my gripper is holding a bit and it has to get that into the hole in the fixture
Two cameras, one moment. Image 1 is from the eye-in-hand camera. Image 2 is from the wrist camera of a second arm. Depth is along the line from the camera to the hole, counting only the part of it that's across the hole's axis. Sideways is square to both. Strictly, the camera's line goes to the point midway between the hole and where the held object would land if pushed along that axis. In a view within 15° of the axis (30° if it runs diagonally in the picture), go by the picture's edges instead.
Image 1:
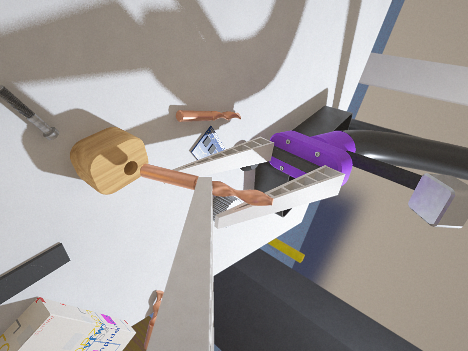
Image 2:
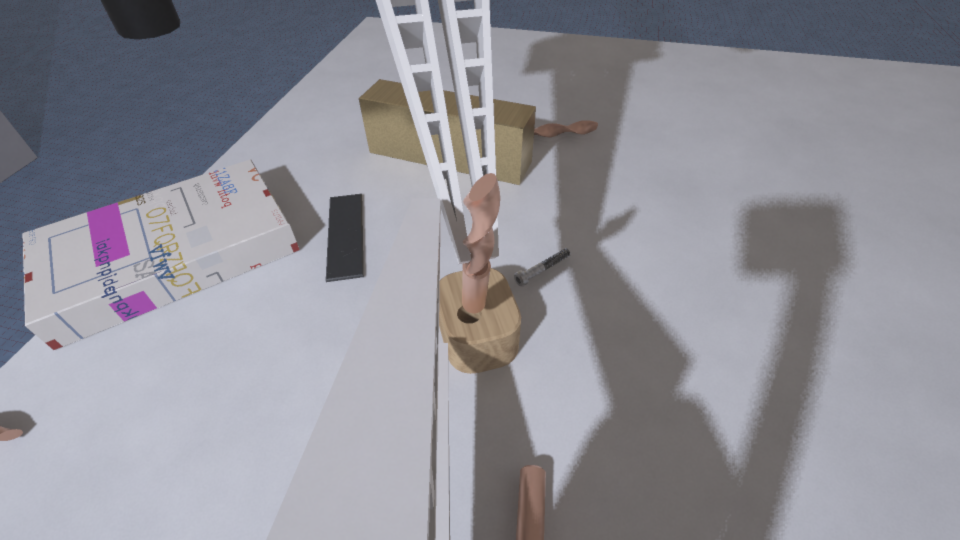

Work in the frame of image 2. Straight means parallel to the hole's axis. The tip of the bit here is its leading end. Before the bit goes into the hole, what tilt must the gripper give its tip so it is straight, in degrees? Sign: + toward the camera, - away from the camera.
+21°
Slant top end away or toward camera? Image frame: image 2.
away
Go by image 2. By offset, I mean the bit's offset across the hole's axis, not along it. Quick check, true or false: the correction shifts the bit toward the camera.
False
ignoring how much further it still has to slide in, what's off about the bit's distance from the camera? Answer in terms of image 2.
it's too close
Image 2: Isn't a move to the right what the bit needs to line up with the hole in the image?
No
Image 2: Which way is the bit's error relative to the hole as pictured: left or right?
Right
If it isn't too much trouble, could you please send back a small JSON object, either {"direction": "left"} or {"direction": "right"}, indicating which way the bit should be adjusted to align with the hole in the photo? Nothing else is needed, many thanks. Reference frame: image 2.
{"direction": "left"}
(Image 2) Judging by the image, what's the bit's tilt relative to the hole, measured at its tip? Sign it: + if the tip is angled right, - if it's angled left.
-2°
